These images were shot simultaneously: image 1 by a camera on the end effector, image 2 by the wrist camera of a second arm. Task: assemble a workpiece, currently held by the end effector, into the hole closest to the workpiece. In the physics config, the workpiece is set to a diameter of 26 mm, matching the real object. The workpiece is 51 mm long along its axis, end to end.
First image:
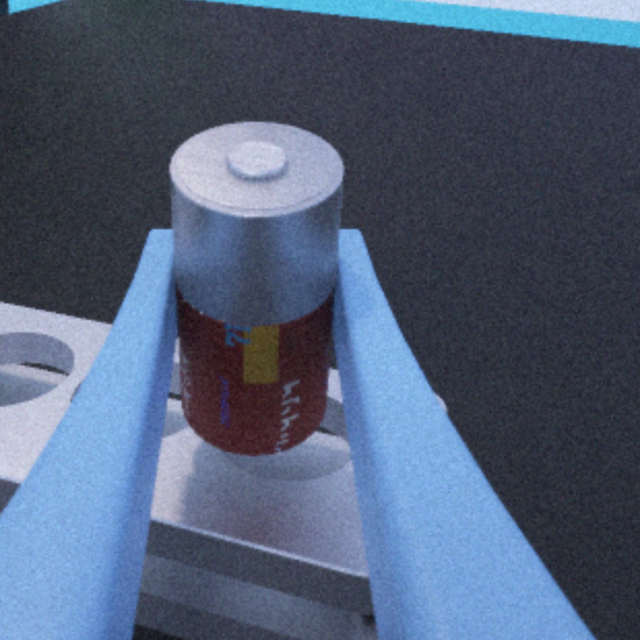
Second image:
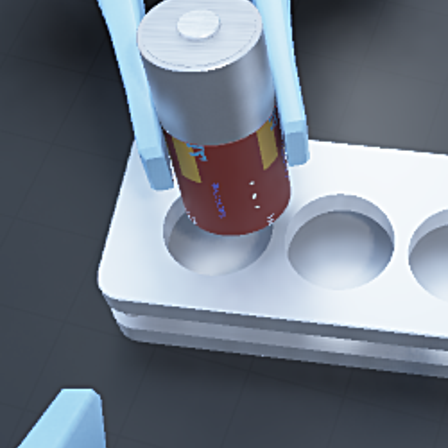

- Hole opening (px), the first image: (288,430)
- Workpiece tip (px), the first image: (254,398)
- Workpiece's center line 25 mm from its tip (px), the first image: (255,292)
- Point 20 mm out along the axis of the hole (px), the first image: (289,337)
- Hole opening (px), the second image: (218,227)
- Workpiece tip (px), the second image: (237,196)
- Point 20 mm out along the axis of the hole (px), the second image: (206,183)
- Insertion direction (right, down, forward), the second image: [-0.01, 0.43, 0.90]
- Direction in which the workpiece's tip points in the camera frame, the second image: [0.04, 0.59, 0.80]
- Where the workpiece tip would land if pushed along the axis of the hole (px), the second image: (241,214)
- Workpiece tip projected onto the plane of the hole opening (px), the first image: (254,438)
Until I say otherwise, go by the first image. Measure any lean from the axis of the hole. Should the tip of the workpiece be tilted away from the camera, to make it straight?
No
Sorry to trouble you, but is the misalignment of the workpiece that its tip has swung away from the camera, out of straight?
Yes
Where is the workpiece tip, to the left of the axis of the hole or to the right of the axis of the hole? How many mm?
Left, 6 mm
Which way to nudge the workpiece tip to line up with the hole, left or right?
Right
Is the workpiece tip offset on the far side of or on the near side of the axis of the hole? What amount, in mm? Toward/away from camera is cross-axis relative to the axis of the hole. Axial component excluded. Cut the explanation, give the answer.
Near side, 2 mm
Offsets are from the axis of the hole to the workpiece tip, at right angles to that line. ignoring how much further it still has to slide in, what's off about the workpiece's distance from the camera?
it's too close
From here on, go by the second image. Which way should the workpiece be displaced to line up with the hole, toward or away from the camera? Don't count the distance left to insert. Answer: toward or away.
toward
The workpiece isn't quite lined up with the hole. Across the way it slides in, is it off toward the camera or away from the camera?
away
